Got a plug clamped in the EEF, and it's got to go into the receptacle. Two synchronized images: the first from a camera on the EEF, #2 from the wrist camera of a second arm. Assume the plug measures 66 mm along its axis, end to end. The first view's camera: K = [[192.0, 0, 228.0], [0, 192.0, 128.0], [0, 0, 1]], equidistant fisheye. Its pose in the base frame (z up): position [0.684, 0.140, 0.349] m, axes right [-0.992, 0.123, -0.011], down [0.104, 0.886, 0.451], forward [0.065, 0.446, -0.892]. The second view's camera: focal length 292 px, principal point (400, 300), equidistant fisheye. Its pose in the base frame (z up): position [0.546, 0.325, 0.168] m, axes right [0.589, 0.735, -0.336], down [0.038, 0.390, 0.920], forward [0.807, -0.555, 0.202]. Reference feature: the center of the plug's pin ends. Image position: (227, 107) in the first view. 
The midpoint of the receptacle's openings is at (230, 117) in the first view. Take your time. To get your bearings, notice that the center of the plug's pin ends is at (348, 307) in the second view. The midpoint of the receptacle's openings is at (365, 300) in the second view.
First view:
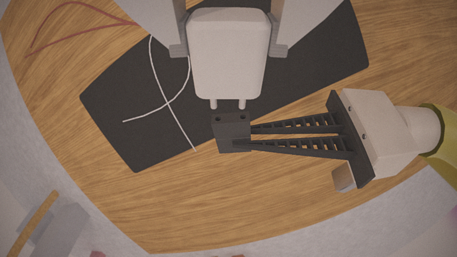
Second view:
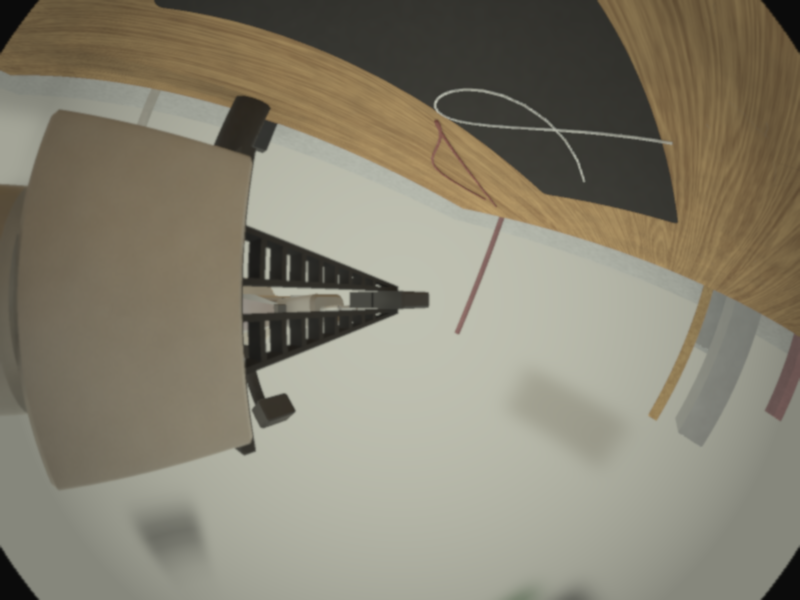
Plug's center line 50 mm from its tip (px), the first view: (228, 41)
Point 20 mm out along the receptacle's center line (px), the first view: (227, 97)
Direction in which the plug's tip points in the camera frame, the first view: [-0.01, 0.57, 0.82]
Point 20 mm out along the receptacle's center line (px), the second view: (345, 300)
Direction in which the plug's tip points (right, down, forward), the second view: [0.87, -0.09, -0.48]
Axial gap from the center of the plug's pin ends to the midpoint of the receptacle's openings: 16.2 mm
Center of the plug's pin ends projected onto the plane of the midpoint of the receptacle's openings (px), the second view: (365, 307)
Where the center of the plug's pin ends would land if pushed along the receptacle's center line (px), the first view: (230, 123)
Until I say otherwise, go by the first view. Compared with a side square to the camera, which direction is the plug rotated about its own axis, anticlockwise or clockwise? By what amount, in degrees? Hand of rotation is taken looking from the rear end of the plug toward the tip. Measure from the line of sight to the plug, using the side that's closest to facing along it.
0 degrees
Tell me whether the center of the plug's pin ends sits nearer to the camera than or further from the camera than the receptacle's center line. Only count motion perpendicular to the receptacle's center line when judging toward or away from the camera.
Nearer
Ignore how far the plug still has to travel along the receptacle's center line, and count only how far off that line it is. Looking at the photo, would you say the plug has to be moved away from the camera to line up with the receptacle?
Yes
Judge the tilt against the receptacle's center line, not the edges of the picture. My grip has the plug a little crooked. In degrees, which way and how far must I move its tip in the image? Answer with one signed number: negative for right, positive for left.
-6°
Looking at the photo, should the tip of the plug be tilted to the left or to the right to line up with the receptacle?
To the right.
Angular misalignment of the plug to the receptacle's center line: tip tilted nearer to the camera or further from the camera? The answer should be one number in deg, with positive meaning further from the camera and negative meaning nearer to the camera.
6
